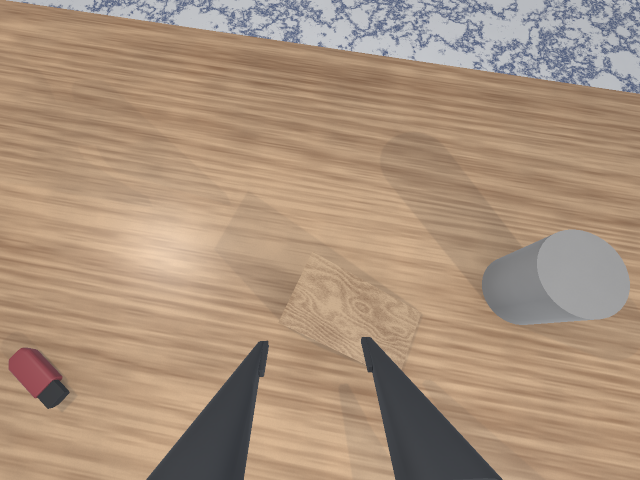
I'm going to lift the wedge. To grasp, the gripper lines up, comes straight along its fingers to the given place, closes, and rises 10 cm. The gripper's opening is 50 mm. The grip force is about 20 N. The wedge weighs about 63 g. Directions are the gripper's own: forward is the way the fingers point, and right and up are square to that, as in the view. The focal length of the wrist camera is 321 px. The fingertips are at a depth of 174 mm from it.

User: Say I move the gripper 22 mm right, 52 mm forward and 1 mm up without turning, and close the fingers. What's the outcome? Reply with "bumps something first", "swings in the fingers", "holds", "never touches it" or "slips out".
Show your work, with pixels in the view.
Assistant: Open fingertips: [308, 289] and [380, 287]
Their height above the table: 32 mm
Way in: a finger hits the wedge at [302, 297].
Answer: bumps something first

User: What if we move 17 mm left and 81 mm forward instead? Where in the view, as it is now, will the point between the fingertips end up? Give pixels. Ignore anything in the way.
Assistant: [291, 271]

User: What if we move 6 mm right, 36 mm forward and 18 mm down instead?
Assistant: [322, 326]

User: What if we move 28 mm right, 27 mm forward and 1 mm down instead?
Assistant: [358, 312]

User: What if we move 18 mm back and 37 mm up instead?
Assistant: [313, 301]
